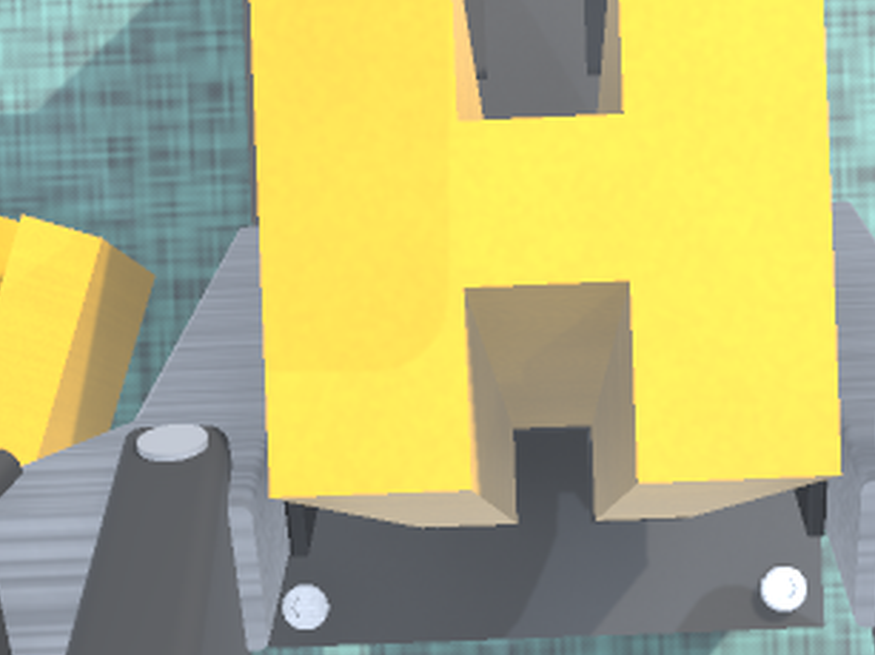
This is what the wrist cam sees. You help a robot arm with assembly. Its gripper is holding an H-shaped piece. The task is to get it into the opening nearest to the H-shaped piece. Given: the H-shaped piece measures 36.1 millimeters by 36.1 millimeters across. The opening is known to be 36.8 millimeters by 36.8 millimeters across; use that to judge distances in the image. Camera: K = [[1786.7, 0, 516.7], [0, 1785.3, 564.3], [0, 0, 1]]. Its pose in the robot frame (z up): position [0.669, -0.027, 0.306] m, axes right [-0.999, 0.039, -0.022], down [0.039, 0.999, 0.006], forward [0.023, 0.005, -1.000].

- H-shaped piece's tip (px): [550, 387]
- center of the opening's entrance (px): [549, 390]
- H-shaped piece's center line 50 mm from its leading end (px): [549, 344]
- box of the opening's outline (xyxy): [411, 251, 686, 529]
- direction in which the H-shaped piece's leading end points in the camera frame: [0.02, -0.01, 1.00]

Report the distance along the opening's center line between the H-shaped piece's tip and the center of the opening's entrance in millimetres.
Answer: Unclear when looking along the axis: about 0 to 24 mm. A side view would settle it.
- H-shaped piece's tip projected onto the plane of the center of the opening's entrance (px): [551, 392]
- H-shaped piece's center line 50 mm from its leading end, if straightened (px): [549, 344]

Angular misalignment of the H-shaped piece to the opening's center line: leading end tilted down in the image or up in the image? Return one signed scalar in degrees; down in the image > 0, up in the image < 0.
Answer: 0

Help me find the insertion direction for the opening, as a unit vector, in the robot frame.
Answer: [0.00, 0.00, -1.00]

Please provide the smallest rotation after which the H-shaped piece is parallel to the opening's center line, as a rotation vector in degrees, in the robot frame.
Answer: [0, 0, 0]

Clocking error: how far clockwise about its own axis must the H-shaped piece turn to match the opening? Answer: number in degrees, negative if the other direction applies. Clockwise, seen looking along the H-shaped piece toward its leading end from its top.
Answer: 0

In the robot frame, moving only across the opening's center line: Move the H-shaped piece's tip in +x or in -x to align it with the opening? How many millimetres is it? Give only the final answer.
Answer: 0 mm

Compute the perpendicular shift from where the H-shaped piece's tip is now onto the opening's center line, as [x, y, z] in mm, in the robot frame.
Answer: [0.2, -0.2, 0.0]
